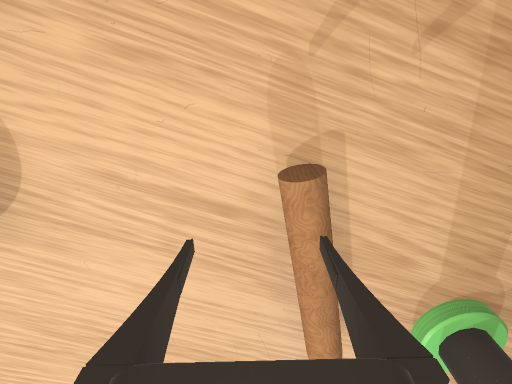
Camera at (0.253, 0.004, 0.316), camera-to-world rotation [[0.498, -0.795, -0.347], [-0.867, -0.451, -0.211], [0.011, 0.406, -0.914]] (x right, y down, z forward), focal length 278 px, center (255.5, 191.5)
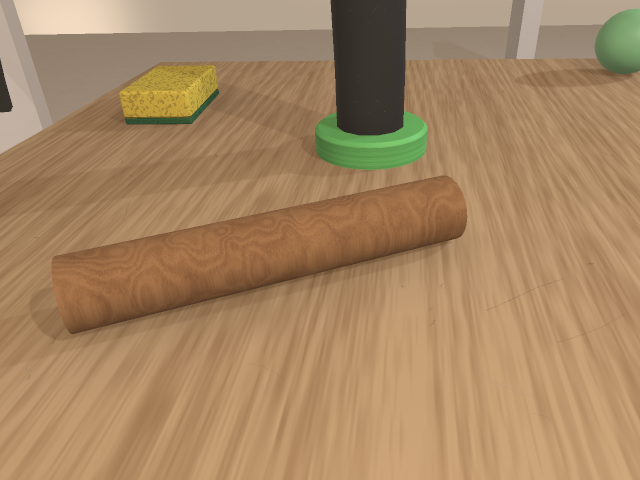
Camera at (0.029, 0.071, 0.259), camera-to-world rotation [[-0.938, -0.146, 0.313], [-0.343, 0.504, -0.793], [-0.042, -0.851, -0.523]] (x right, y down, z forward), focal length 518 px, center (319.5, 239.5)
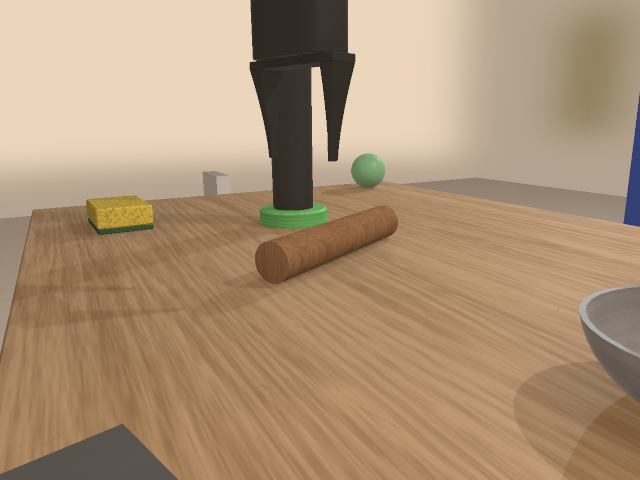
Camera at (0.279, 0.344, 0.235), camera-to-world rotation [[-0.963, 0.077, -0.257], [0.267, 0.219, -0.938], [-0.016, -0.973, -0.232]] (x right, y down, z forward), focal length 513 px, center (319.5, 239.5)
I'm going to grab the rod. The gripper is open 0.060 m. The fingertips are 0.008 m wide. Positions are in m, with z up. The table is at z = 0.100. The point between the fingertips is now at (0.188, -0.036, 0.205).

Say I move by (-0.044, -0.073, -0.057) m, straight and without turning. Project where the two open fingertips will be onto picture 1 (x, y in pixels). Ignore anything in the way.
(269, 282) and (347, 280)

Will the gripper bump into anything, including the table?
No

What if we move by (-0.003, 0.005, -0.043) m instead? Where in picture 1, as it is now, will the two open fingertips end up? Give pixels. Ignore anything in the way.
(197, 204) and (294, 202)

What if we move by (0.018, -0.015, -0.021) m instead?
(240, 208) and (352, 206)

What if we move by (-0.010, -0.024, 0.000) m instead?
(228, 278) and (346, 275)

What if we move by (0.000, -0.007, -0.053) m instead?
(219, 202) and (310, 200)
